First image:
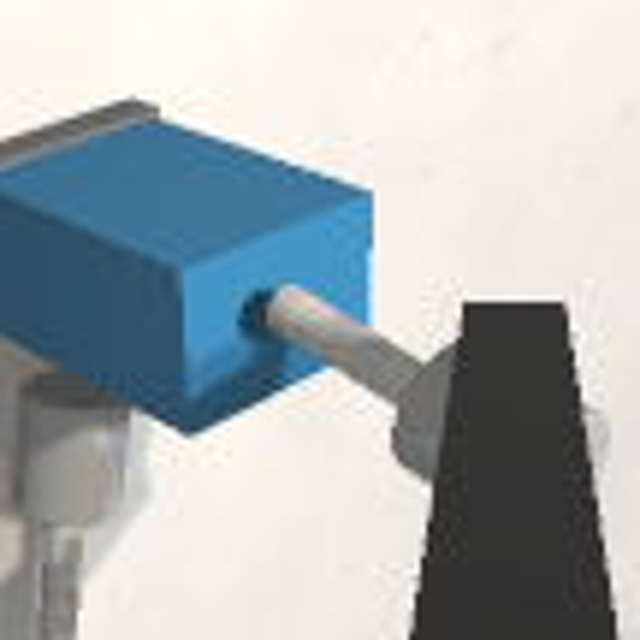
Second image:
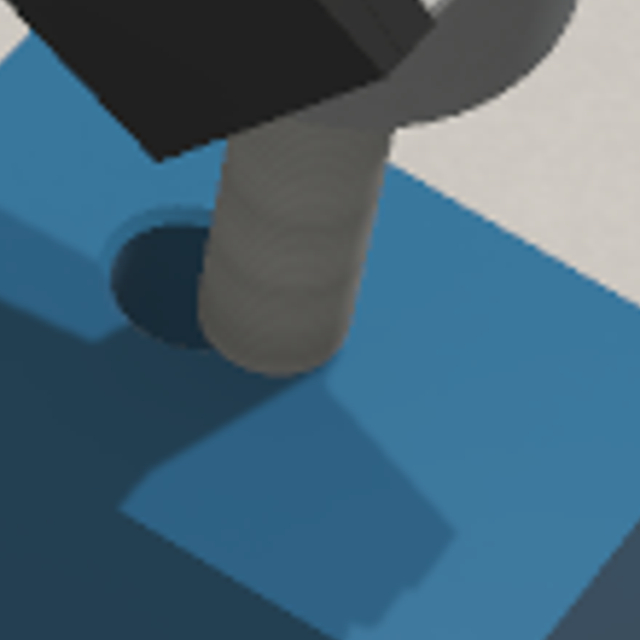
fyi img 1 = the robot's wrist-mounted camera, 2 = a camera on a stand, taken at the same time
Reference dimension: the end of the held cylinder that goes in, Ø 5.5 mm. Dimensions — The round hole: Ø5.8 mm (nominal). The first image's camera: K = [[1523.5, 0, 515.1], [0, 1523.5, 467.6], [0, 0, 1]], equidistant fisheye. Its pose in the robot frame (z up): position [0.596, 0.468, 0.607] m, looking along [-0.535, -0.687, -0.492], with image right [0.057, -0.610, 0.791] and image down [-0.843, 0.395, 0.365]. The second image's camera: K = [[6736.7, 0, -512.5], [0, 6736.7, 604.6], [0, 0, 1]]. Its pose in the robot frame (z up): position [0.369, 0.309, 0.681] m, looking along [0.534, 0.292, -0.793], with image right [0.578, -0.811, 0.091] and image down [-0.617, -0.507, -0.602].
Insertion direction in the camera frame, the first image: [-0.79, -0.36, 0.49]
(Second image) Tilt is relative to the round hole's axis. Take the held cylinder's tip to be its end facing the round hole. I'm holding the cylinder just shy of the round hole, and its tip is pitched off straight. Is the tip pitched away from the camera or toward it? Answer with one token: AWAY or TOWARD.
AWAY
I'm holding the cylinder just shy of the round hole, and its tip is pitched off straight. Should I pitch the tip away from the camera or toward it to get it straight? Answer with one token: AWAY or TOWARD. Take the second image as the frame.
TOWARD
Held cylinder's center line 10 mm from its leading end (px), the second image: [306, 154]
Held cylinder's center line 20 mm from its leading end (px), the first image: [419, 390]
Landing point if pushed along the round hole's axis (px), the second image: [271, 319]
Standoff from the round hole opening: 0.1 cm
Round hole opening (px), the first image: [259, 316]
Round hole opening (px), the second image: [192, 277]
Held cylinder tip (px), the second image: [274, 309]
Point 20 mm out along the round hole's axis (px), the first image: [395, 377]
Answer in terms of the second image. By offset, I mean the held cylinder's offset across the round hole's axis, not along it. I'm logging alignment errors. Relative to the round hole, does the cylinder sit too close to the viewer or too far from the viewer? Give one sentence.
It sits too close to the viewer.
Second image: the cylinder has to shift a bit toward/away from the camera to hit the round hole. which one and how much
away, 1 mm
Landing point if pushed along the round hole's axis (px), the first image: [280, 305]
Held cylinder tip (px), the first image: [284, 307]
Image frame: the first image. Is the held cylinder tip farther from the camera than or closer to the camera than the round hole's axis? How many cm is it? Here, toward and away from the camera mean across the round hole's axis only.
Farther, 0.3 cm
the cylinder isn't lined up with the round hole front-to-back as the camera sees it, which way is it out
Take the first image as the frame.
back, away from the camera
